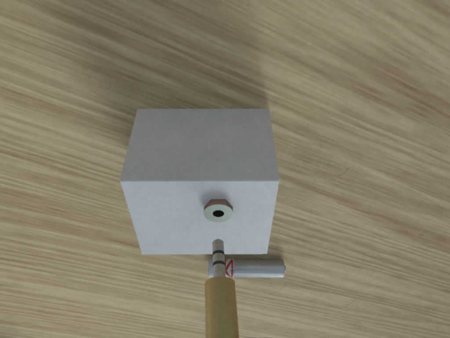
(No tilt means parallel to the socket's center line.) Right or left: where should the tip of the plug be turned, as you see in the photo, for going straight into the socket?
right
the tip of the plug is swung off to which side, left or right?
left
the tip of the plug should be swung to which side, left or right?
right
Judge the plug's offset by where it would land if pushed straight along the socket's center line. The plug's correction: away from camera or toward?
Away from the camera.
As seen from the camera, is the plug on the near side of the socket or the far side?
near
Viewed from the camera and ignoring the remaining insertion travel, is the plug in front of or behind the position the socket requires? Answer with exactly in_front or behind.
in_front
